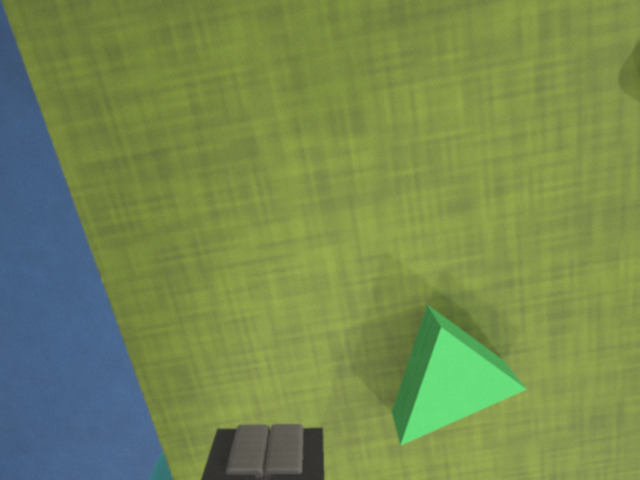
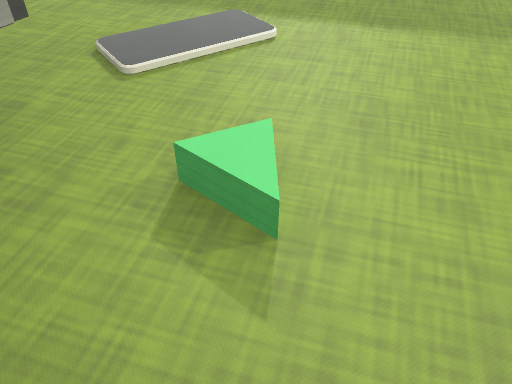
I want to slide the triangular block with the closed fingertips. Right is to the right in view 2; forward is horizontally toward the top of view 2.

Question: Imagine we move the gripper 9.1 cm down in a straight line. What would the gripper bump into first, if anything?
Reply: Nothing
